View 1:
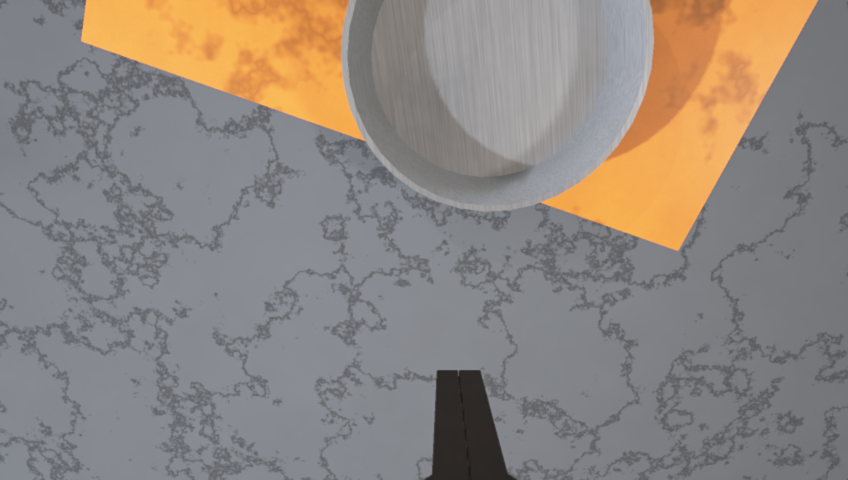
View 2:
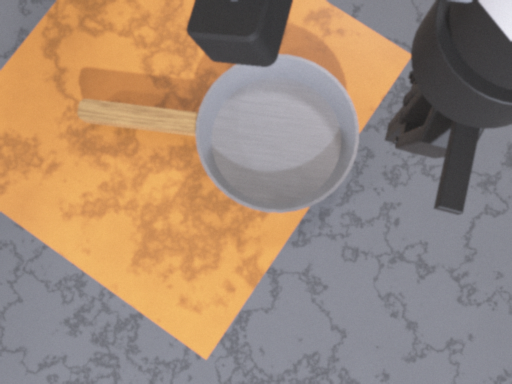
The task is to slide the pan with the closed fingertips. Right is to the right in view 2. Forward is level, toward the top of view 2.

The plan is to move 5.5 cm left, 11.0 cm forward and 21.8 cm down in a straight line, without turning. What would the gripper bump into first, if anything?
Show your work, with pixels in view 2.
Path of the gripper's tip: (401, 135) to (294, 91)
Height above the table: 20.9 cm to -0.9 cm
After 23.5 cm, a finger hits the pan at (288, 95).
Answer: The pan
